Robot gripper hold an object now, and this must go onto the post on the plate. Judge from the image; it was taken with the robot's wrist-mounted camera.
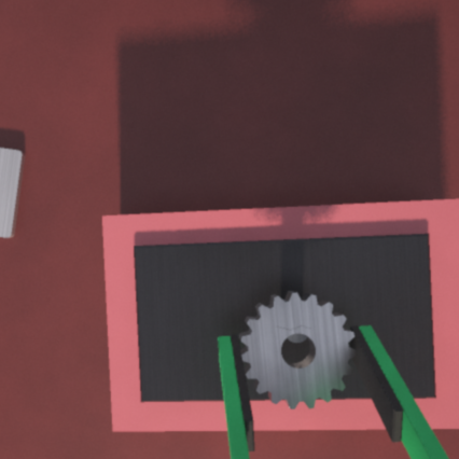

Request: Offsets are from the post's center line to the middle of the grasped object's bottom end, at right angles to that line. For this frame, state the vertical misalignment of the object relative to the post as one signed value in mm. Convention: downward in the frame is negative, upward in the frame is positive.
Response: -5 mm

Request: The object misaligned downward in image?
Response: Yes

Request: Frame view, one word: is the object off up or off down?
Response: down

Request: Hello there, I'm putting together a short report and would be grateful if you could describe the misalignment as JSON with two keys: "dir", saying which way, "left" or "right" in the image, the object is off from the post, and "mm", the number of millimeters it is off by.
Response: {"dir": "left", "mm": 1}

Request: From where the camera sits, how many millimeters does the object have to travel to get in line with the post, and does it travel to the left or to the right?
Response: 1 mm, to the right

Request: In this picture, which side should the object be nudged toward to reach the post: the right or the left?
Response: It should be nudged toward the right.

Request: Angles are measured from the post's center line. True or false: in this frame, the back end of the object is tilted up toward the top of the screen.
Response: True

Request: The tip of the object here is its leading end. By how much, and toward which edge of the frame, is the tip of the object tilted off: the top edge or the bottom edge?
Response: 5° toward the bottom edge

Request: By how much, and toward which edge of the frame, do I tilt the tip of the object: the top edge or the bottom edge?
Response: 5° toward the top edge

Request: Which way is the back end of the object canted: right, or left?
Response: It's canted right.

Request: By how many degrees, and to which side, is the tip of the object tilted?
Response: 3° to the left

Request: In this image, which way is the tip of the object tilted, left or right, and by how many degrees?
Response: Left, 3 degrees
